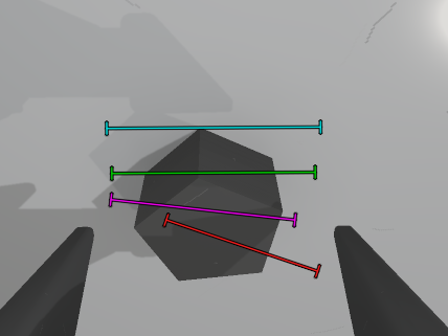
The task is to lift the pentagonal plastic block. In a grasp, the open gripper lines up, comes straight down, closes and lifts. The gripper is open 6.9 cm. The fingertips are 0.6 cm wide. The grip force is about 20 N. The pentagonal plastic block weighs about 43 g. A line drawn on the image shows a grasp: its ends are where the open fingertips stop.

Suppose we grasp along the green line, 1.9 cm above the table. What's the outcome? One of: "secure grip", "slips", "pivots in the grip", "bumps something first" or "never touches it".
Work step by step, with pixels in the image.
Open fingertips: (111, 173) and (315, 172)
Way in: clear.
The fingers overlap it by 0.9 cm from their tips.
They meet a corner or a slope.
That's too steep for friction to hold.
Answer: slips
